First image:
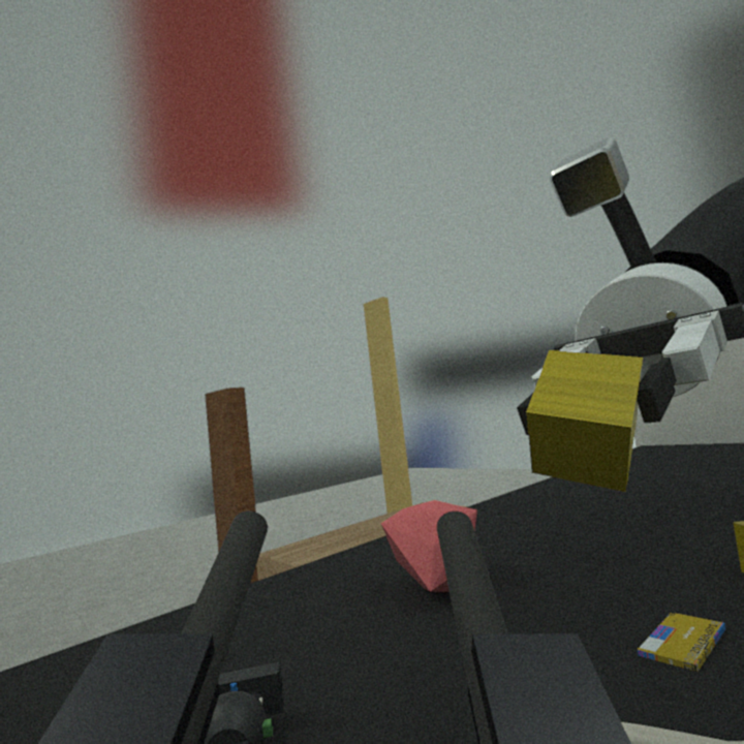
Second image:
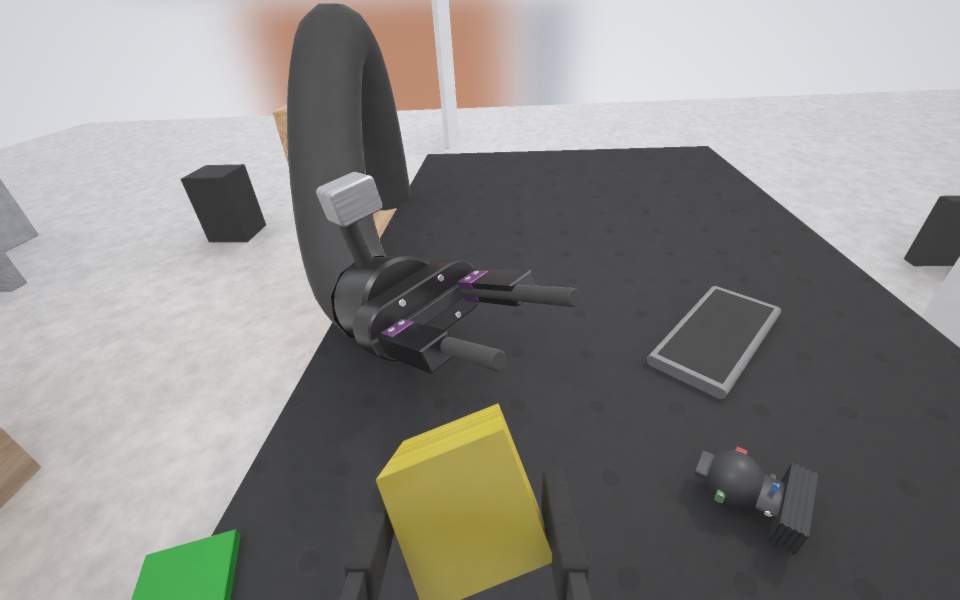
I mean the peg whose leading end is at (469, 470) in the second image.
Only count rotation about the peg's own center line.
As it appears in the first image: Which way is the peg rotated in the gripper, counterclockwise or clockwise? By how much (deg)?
clockwise, 21°
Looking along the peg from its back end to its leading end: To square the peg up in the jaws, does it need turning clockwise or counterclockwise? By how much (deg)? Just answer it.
clockwise, 21°
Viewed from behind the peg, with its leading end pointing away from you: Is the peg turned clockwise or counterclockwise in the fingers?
counterclockwise
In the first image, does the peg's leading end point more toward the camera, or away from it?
toward
